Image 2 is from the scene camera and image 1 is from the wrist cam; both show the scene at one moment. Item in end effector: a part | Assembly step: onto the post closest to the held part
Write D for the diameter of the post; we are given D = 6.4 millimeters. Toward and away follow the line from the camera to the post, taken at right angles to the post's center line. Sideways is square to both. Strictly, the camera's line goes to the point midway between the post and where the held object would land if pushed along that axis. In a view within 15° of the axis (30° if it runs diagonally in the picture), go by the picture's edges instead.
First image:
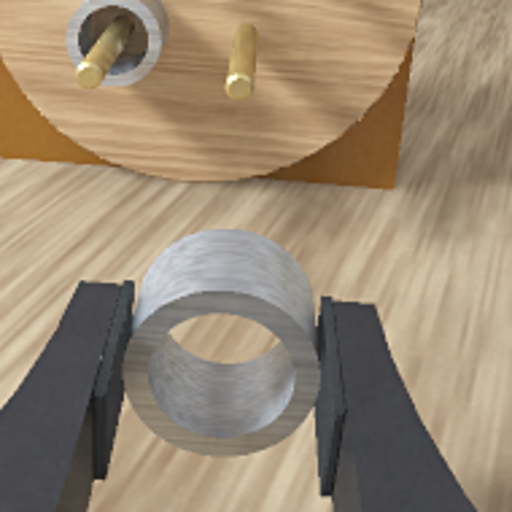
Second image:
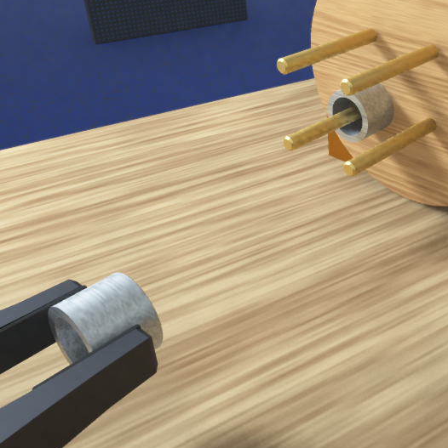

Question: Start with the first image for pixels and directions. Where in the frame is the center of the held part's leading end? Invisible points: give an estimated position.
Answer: (226, 308)
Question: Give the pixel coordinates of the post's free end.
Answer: (239, 88)
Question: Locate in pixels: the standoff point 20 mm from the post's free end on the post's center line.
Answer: (235, 115)
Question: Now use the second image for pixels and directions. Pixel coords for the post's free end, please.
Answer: (348, 169)
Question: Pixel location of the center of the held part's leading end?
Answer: (136, 310)
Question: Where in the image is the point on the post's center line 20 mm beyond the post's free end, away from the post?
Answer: (310, 191)
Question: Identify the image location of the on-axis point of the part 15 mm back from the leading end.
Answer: (85, 340)
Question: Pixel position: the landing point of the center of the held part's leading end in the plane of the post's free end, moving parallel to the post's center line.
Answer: (352, 185)
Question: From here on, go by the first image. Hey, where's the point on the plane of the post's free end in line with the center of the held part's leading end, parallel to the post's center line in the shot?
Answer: (245, 115)
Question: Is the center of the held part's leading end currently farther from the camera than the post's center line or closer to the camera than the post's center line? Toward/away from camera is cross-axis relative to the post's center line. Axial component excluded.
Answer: farther
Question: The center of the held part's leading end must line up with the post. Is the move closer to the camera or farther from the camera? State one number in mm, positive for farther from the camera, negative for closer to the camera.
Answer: -6.0
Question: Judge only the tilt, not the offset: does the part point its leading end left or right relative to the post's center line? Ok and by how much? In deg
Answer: left, 1°
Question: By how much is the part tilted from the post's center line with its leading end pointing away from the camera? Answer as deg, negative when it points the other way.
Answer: 0
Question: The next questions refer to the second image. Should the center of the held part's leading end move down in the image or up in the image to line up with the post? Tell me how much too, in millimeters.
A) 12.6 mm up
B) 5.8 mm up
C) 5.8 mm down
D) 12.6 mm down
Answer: B
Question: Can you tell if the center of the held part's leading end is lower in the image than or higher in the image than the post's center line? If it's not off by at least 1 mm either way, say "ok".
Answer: lower
